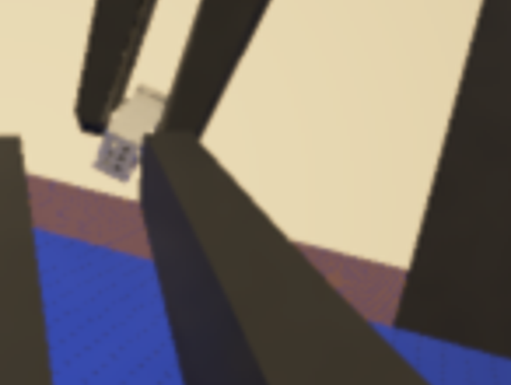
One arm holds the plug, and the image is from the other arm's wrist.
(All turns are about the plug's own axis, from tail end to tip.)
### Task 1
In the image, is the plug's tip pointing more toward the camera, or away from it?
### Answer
toward

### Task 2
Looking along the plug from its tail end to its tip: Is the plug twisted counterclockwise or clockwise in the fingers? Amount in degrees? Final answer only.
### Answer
14 degrees counterclockwise

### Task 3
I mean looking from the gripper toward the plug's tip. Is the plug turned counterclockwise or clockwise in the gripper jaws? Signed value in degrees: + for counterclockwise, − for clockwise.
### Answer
14
